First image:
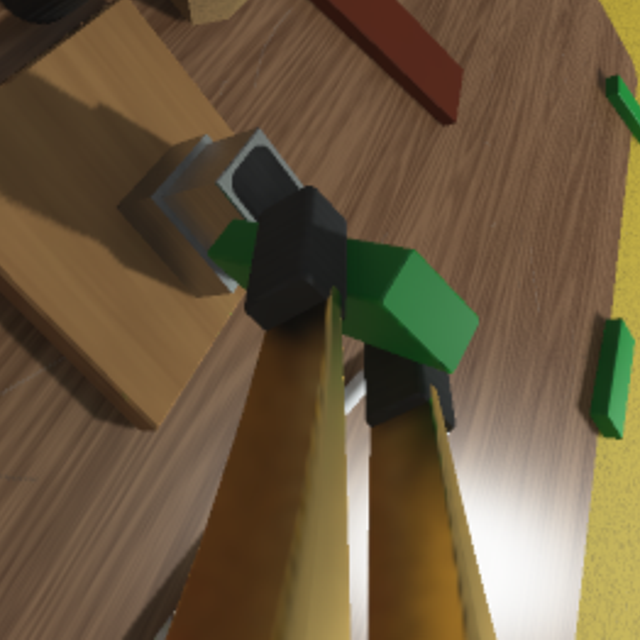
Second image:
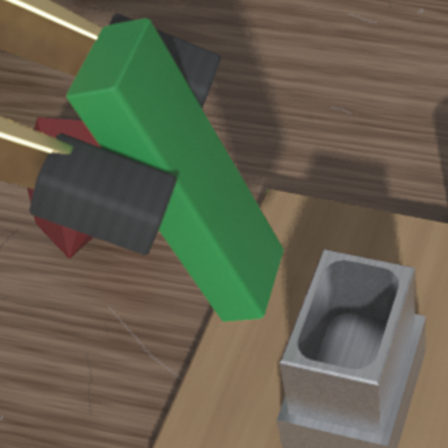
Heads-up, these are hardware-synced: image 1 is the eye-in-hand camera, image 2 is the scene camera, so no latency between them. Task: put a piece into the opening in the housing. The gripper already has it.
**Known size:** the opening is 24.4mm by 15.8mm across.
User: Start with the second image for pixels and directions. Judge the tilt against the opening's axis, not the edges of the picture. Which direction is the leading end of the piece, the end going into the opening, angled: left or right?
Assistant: right
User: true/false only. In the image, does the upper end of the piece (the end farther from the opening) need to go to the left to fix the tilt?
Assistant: false
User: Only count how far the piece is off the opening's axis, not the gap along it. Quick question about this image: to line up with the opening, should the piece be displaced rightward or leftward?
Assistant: It should be displaced rightward.
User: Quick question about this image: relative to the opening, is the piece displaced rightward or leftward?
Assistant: It's displaced leftward.
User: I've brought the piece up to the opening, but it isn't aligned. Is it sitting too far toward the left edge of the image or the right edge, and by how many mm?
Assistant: The left edge, 17.7 mm
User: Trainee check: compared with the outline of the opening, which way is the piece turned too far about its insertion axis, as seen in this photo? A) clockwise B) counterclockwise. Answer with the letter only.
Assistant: B
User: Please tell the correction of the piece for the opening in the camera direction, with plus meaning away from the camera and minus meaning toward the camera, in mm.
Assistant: -6.8 mm
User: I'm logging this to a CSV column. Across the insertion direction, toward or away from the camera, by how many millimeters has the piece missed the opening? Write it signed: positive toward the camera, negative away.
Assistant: -6.8
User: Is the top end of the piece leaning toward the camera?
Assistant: No
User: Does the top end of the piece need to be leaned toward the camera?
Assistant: Yes
